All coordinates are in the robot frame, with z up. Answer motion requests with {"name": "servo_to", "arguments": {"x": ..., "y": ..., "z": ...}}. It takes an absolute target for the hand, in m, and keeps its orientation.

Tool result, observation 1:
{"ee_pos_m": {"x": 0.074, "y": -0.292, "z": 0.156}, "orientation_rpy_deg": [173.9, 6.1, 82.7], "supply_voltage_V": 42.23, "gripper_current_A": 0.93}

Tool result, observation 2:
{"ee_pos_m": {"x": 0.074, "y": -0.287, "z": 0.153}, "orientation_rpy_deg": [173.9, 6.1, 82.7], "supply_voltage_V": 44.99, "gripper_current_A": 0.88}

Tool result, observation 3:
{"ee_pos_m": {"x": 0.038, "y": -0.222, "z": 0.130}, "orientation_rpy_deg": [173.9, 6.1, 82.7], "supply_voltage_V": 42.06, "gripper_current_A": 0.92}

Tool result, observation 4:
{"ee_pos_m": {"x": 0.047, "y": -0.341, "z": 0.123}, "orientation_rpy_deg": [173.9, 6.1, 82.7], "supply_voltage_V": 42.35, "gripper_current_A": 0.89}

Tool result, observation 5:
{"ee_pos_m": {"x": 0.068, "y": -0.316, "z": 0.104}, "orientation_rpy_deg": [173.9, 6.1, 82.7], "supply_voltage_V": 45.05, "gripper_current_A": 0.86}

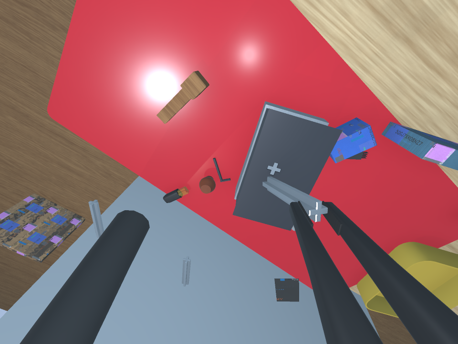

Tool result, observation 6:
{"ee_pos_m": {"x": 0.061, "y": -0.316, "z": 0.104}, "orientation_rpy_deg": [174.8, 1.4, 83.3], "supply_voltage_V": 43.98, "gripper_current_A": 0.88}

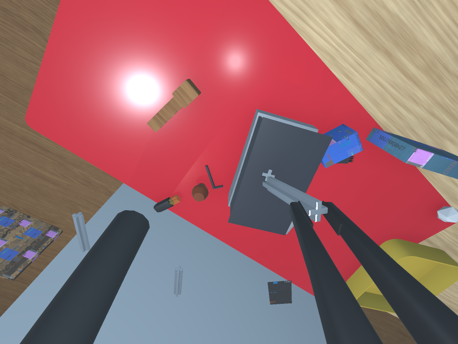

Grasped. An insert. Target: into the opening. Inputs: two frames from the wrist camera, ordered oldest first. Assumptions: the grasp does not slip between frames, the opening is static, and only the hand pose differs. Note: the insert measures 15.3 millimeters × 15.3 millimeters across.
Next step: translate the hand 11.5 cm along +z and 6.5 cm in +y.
{"name": "servo_to", "arguments": {"x": 0.061, "y": -0.251, "z": 0.219}}
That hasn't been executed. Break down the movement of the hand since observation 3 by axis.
{"x": 0.023, "y": -0.094, "z": -0.026}
